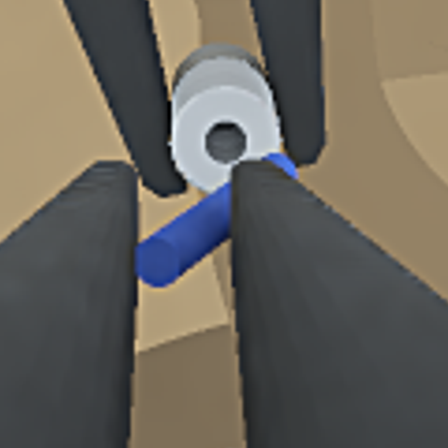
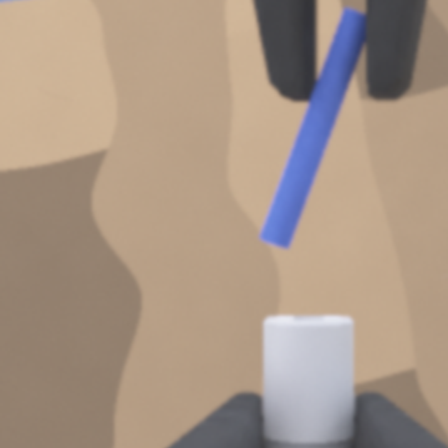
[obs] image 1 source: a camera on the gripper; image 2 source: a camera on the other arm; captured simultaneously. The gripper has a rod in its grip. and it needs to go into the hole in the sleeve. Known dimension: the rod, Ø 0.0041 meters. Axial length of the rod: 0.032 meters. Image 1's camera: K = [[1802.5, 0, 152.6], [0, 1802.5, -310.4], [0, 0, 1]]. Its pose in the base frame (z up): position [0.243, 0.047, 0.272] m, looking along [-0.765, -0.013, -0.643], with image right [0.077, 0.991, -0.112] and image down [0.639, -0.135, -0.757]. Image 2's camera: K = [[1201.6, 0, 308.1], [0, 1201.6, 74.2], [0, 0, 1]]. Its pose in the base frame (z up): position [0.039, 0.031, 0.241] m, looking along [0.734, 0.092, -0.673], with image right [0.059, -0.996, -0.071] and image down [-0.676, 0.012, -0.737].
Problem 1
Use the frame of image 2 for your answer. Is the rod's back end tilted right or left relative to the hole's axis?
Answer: Right
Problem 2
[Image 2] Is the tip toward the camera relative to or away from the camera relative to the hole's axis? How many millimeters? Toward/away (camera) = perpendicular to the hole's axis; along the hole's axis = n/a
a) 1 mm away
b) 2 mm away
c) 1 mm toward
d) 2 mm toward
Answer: b
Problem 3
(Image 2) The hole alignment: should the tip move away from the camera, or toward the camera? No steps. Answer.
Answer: Toward
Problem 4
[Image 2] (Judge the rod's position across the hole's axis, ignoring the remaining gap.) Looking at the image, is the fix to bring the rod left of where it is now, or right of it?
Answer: The fix is to bring it right.
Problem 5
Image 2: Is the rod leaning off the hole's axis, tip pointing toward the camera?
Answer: No
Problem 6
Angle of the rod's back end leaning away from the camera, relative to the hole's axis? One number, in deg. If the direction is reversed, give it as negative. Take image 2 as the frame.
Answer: -7
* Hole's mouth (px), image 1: [225, 142]
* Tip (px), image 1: [276, 173]
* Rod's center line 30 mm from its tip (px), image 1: [164, 256]
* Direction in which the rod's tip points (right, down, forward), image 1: [0.37, 0.02, 0.93]
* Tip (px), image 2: [274, 242]
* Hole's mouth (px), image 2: [308, 318]
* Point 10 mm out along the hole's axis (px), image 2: [308, 239]
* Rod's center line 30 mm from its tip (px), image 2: [354, 26]
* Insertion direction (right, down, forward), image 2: [0.00, 0.99, -0.13]
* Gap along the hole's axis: 10 mm
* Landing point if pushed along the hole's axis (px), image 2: [273, 317]
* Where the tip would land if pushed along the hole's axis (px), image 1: [271, 148]
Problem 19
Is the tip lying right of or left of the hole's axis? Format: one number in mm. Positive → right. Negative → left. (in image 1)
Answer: 5
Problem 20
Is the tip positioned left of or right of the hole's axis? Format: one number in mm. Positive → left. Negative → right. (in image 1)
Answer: -5
